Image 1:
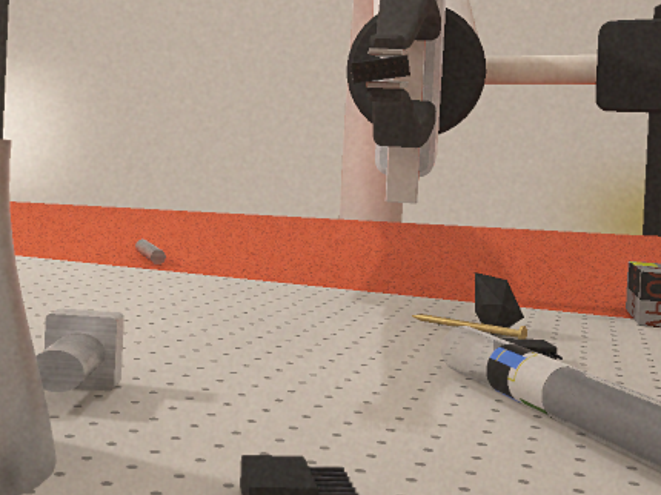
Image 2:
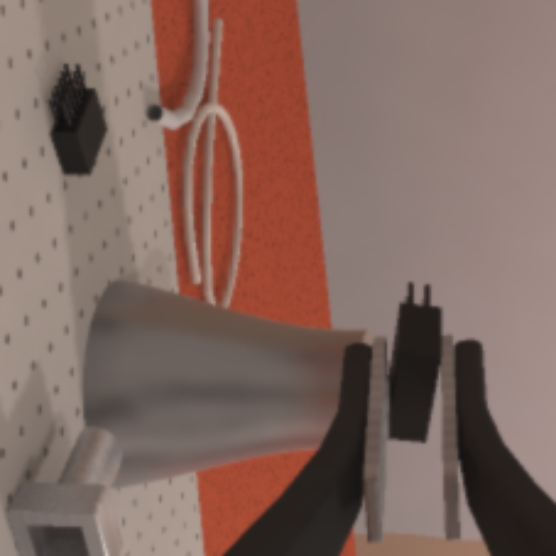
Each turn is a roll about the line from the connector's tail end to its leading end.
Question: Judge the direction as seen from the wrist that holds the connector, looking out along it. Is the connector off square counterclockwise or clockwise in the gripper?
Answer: clockwise

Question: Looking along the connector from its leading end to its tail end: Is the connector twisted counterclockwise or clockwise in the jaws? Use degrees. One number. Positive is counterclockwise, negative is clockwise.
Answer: 10.0

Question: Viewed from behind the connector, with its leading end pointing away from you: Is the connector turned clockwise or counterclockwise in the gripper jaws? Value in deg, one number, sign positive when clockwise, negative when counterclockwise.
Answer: 10.0
